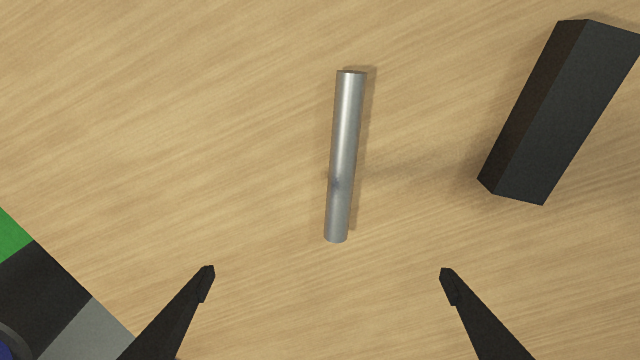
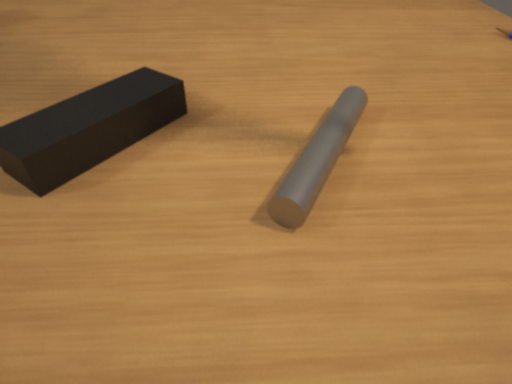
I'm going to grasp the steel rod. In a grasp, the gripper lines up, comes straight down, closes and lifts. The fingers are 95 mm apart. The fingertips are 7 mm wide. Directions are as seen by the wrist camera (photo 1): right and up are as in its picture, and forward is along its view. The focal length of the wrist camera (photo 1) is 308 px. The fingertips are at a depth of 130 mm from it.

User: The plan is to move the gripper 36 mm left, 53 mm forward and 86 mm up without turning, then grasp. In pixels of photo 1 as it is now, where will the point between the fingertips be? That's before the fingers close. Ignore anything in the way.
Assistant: (264, 100)

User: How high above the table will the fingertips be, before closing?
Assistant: 8 mm

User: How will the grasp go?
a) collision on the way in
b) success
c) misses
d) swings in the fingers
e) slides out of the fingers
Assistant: a
